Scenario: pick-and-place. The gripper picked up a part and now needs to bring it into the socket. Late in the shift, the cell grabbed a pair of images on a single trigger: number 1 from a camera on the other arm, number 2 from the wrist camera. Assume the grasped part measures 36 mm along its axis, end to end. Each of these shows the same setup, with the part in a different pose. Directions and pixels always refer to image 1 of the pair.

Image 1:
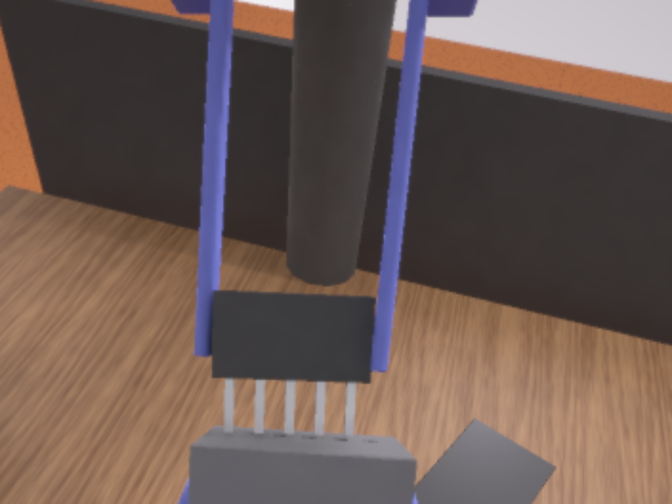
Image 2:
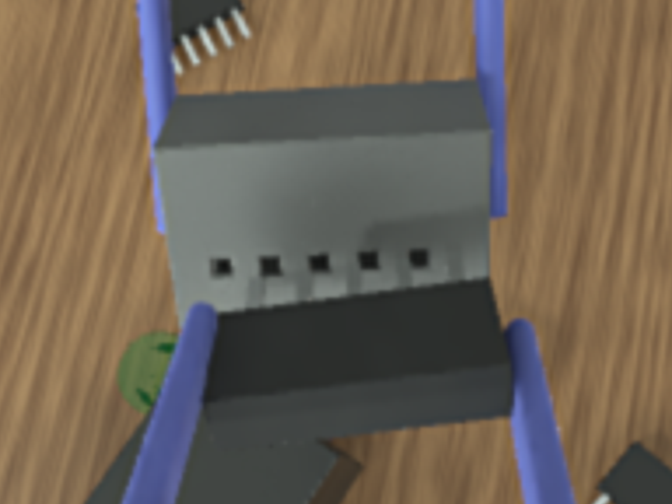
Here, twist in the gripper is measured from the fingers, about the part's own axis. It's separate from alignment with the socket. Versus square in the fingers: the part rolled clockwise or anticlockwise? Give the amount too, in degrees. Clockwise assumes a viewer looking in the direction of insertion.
anticlockwise, 10.6°
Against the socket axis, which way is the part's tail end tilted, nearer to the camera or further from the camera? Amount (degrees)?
further, 2.0°
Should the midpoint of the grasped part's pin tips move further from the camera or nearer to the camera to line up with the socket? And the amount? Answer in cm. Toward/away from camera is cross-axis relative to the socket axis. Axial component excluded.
nearer, 0.13 cm

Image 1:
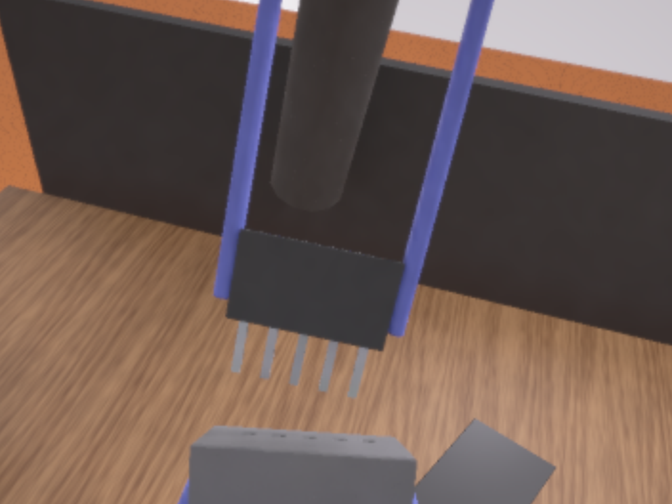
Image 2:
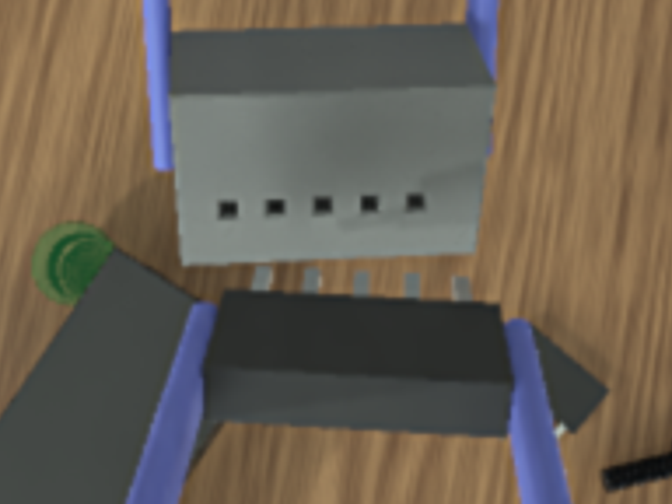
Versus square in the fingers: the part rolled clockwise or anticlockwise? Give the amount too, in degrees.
0.0°
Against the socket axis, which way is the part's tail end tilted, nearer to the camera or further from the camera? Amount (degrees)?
nearer, 10.0°
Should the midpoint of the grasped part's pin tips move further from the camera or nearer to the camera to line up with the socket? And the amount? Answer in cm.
nearer, 0.51 cm

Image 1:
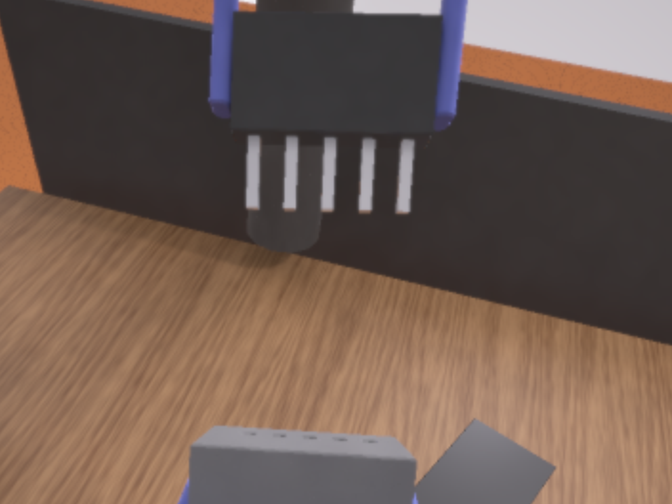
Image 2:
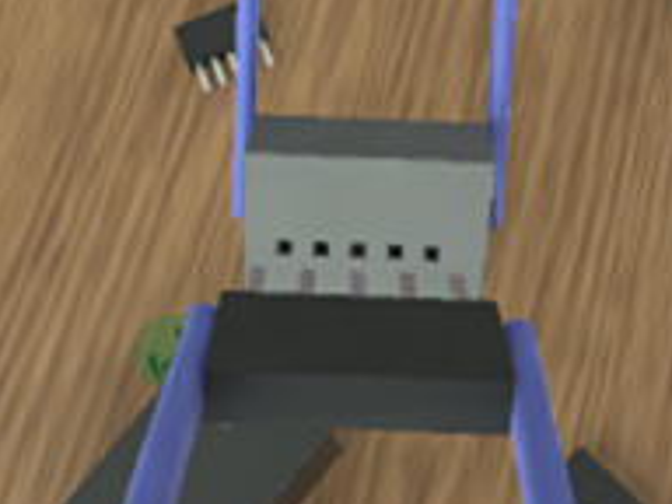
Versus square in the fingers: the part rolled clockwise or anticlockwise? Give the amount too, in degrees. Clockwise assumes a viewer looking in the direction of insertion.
0.0°
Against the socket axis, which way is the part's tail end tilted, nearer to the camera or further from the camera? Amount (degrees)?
0.0°
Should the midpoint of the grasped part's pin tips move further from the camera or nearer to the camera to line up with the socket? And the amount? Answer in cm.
further, 2.12 cm

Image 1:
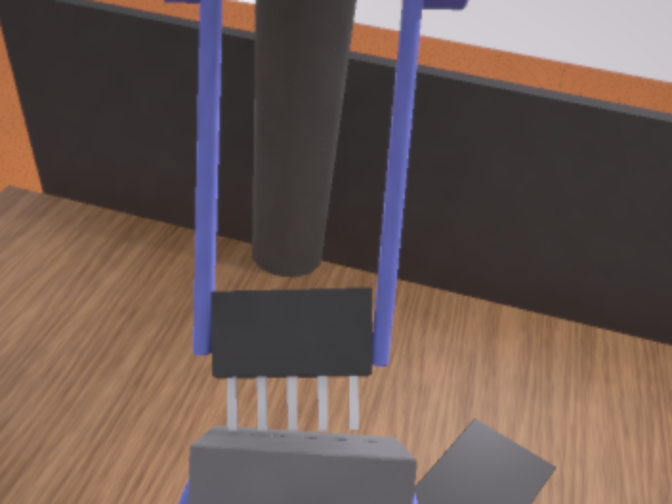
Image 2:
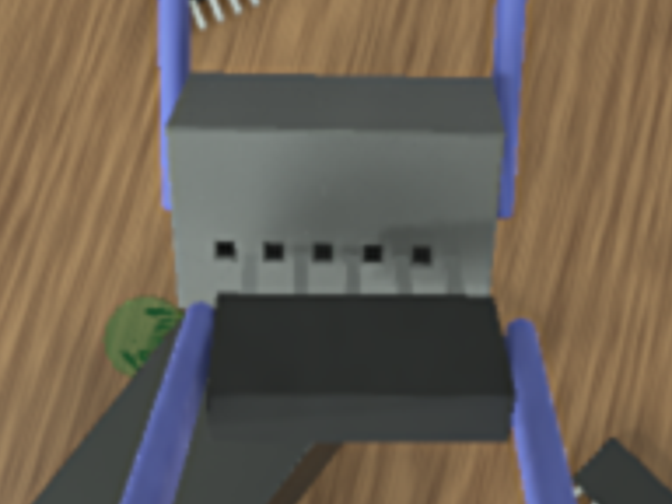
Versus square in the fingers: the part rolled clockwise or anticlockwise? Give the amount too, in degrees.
clockwise, 0.3°
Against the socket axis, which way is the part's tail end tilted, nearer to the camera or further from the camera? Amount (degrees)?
further, 6.5°
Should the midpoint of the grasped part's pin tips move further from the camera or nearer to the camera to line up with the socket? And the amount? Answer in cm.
nearer, 0.02 cm

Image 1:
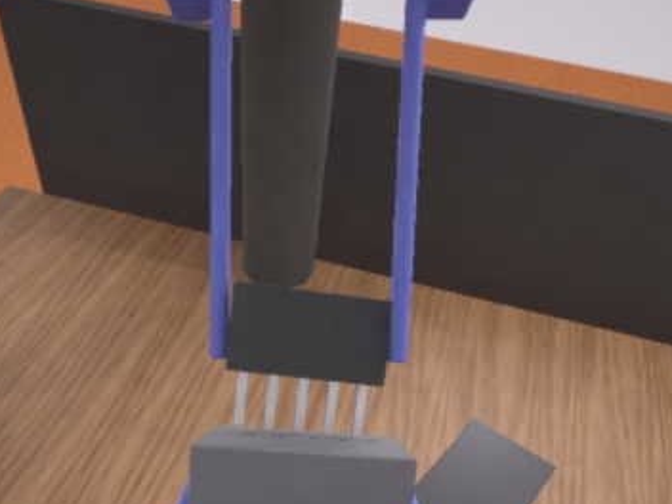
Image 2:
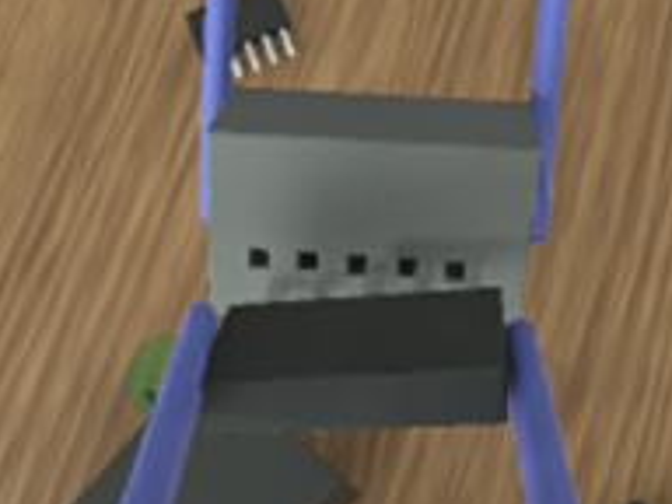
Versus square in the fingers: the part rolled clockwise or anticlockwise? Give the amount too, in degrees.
anticlockwise, 10.7°
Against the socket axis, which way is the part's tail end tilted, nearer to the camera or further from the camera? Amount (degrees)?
further, 1.3°
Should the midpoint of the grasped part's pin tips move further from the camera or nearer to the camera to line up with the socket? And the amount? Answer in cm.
nearer, 0.12 cm
